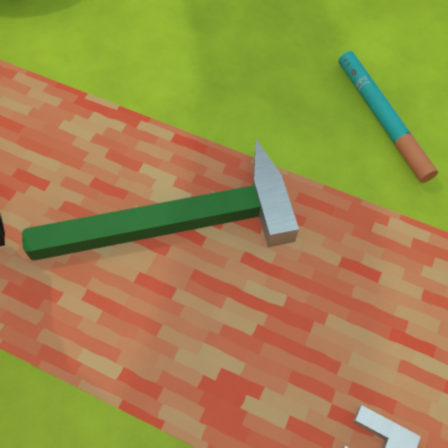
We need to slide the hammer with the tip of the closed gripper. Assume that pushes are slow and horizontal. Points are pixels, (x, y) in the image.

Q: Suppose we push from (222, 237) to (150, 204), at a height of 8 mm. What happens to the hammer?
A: It slides, and turns clockwise by about 20° (seen from above).
